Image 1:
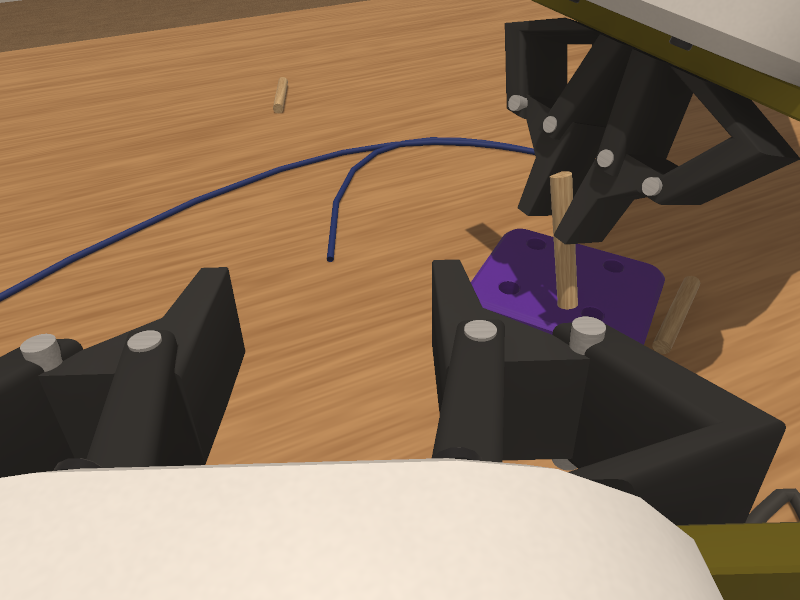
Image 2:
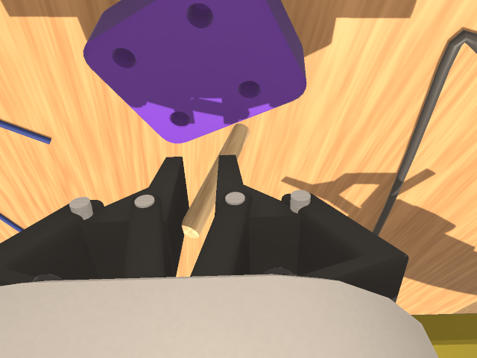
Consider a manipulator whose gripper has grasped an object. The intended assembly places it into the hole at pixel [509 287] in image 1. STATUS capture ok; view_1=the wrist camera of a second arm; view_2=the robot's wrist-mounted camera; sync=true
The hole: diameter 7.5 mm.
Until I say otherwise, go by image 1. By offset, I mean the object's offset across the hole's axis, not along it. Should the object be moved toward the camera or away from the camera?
away from the camera

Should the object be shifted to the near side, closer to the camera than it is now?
No

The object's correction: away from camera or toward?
Away from the camera.

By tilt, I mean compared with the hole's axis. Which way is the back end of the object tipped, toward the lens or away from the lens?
Away from the lens

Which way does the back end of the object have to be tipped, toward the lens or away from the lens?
Toward the lens

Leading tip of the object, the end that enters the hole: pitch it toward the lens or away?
Away

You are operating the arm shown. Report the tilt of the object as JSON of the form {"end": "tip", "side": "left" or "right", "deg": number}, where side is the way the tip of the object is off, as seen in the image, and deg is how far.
{"end": "tip", "side": "right", "deg": 14}

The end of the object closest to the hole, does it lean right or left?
It leans right.

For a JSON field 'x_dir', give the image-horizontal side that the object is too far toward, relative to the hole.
right

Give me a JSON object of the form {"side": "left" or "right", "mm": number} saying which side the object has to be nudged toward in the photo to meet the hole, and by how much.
{"side": "left", "mm": 20.1}

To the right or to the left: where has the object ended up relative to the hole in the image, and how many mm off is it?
To the right, 20.1 mm
